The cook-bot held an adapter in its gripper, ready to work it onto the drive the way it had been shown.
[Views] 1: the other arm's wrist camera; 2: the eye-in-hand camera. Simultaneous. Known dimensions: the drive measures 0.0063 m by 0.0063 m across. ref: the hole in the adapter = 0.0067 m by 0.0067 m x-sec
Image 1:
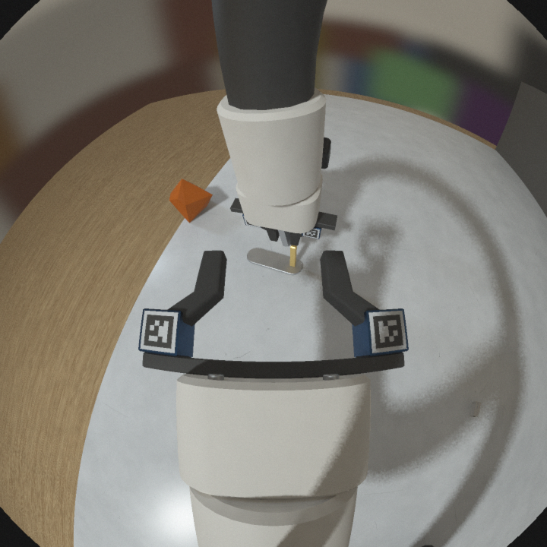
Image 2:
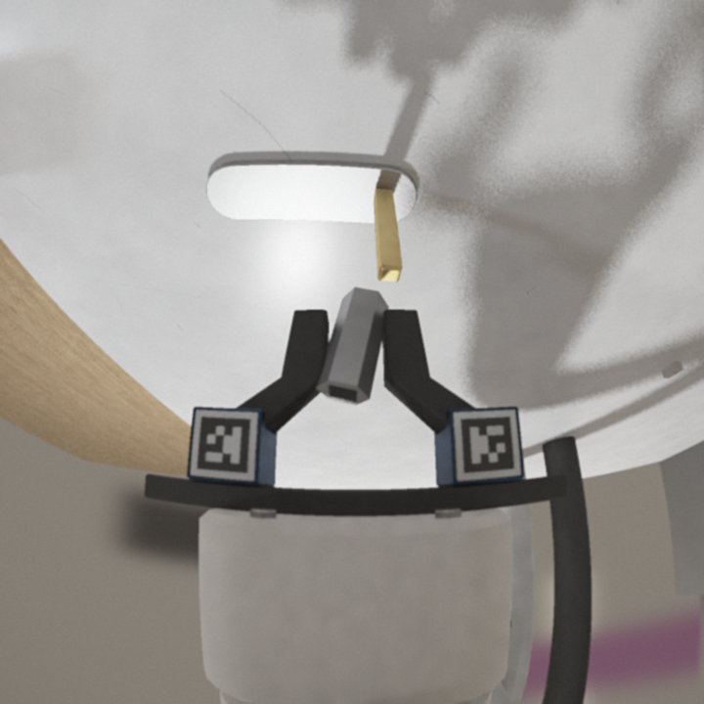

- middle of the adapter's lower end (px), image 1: (287, 242)
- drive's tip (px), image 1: (293, 245)
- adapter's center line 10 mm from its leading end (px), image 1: (285, 236)
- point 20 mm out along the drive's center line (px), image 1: (294, 233)
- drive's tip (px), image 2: (389, 275)
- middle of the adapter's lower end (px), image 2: (365, 301)
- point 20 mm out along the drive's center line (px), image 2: (394, 337)
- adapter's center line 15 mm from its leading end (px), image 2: (354, 347)
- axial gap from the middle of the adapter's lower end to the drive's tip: 6.4 mm
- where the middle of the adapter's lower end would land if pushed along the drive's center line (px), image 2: (365, 283)
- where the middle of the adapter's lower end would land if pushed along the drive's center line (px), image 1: (287, 246)
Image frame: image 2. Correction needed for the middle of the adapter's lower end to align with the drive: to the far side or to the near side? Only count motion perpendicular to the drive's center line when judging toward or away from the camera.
near side
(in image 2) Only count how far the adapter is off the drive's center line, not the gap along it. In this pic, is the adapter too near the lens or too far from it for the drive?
Too far
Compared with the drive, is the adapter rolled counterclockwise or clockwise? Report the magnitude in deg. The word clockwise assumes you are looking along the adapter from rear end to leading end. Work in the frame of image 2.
3° counterclockwise
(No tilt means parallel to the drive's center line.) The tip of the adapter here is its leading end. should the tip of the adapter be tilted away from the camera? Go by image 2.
no
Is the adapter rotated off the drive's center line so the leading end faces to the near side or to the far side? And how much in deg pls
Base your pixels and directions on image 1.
4° to the near side
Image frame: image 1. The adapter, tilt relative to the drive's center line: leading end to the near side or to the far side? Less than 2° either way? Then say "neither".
near side
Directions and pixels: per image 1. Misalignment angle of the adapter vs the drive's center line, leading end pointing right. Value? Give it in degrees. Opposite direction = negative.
+11
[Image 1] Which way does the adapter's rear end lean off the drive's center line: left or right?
left
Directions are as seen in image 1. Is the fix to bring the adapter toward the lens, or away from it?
Away from the lens, 1.8 mm.
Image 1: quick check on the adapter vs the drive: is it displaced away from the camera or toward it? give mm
toward the camera, 1.8 mm
